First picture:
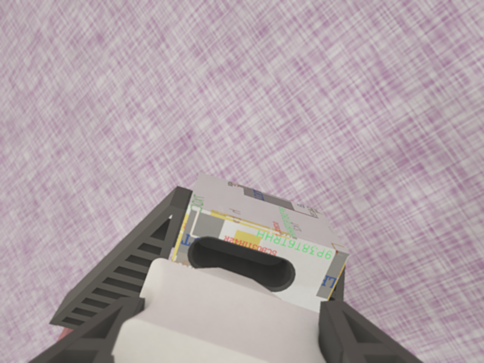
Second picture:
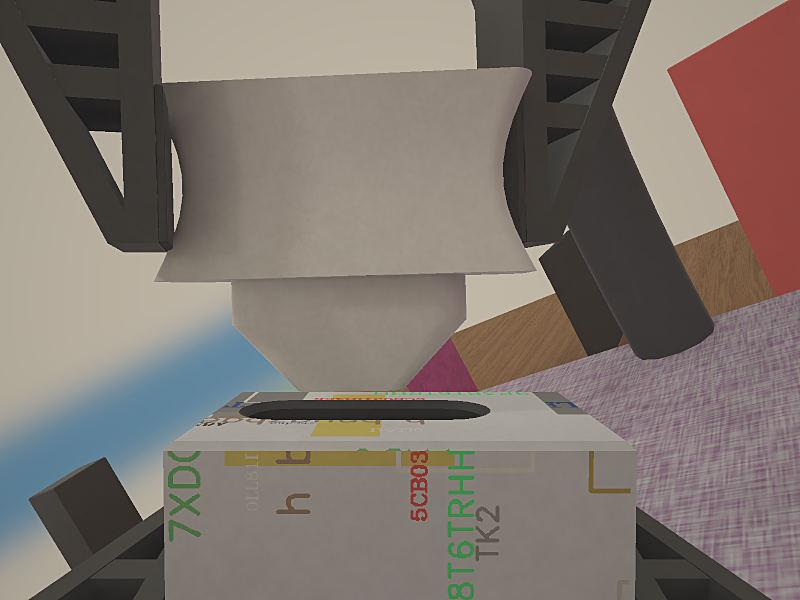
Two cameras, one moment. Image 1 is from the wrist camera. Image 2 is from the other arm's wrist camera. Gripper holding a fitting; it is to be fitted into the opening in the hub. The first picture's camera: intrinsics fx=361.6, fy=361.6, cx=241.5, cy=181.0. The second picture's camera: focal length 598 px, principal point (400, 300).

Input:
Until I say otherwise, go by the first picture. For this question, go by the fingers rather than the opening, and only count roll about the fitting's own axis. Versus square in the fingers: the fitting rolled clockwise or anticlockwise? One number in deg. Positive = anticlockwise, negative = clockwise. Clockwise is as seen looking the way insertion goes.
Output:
-20

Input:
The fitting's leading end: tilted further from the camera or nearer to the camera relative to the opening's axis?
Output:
Further

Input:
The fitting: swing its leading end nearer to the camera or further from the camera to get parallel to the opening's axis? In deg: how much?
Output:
Nearer, 2 degrees

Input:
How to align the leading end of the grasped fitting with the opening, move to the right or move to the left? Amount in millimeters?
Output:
Right, 2.6 mm

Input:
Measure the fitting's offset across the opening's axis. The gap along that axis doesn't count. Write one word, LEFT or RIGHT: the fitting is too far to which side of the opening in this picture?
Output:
LEFT

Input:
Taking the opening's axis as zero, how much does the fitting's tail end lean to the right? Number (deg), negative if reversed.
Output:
-1

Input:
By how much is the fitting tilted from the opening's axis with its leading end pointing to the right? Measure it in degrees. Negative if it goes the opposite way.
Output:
1

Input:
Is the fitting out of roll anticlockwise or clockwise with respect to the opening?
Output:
Clockwise

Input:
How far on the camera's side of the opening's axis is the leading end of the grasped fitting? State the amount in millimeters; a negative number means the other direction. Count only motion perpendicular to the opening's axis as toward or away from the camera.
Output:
-2.5
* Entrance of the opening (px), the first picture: (242, 265)
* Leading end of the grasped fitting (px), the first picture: (233, 279)
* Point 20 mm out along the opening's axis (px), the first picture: (244, 308)
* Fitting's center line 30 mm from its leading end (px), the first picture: (231, 357)
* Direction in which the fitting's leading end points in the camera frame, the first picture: [-0.01, -0.27, 0.96]
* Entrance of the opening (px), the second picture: (365, 409)
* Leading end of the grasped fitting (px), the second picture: (351, 388)
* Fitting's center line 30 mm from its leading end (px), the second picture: (344, 146)
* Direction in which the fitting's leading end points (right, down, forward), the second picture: [0.03, 1.00, 0.02]
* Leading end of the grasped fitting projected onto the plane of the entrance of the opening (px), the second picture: (351, 414)
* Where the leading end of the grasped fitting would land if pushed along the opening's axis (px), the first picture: (233, 273)
